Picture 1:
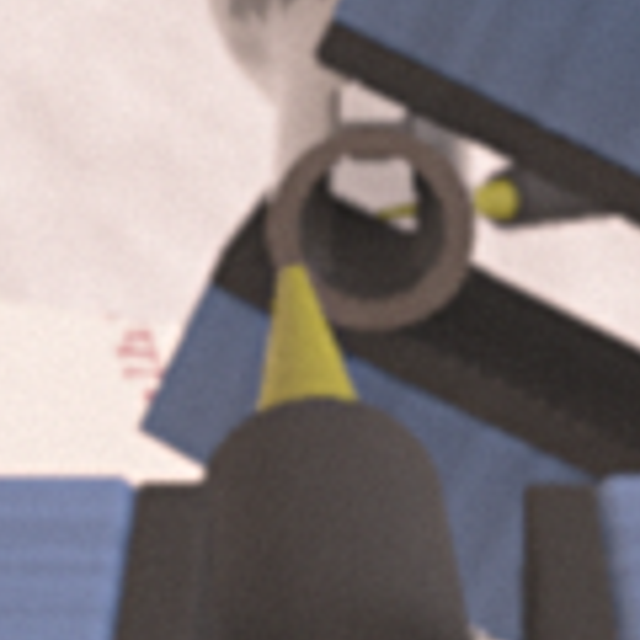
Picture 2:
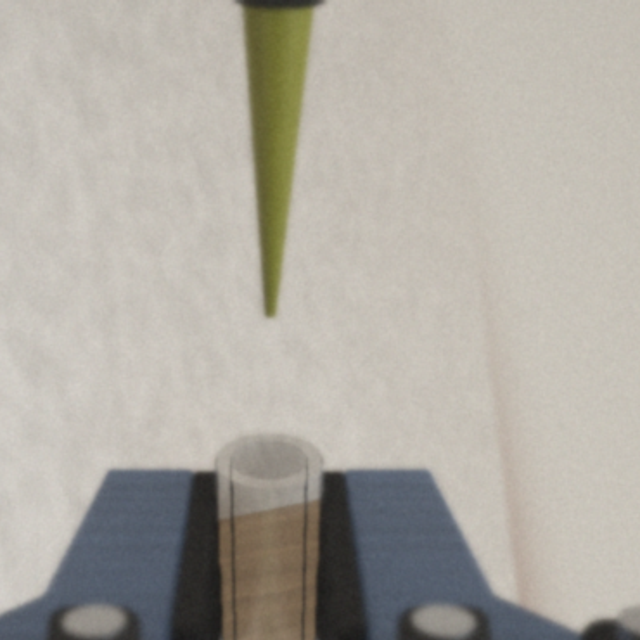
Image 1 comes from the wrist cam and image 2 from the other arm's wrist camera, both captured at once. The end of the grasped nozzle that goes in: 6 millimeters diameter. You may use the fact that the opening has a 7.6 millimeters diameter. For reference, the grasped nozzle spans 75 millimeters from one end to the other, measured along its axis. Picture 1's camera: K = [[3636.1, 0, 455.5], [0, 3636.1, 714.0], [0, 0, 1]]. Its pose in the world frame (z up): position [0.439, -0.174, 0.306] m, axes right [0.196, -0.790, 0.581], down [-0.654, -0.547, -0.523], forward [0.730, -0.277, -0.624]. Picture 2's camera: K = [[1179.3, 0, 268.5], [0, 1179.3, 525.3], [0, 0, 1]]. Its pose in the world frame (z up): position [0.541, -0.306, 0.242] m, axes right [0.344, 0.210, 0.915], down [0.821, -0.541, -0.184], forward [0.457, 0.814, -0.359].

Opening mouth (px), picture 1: [372, 229]
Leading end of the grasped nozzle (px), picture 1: [292, 277]
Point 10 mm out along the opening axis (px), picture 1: [372, 293]
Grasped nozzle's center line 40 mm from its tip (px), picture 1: [332, 624]
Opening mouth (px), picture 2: [268, 459]
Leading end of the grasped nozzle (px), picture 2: [270, 315]
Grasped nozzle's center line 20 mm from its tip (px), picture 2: [275, 99]
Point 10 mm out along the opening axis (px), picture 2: [268, 366]
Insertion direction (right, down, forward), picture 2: [0.00, 0.83, 0.55]
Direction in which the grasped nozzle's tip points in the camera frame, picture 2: [-0.02, 0.80, 0.60]
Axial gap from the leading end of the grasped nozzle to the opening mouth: 13.3 mm
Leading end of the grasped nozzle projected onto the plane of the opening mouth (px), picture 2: [270, 438]
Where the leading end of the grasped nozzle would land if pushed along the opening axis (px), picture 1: [297, 193]
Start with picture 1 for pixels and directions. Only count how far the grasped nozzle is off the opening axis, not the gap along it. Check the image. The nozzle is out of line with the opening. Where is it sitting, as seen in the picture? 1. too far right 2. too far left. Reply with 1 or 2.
2
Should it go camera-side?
No.
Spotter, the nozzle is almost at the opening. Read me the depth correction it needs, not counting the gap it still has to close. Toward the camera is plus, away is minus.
-1.8 mm
